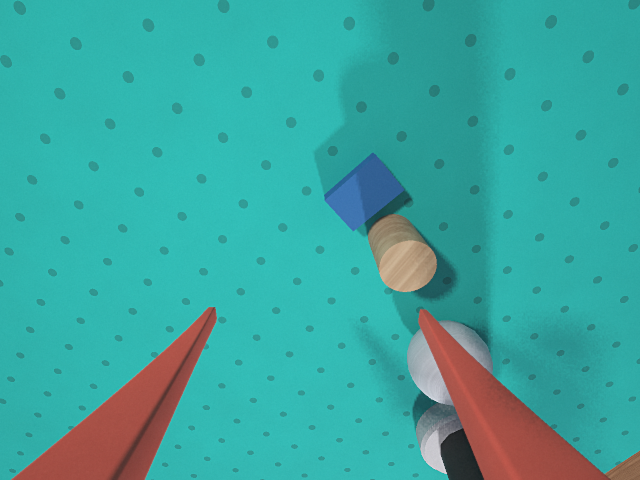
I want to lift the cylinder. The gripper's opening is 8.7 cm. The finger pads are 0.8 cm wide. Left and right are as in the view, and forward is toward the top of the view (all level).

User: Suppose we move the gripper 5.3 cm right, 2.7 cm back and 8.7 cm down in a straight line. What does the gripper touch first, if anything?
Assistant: Nothing
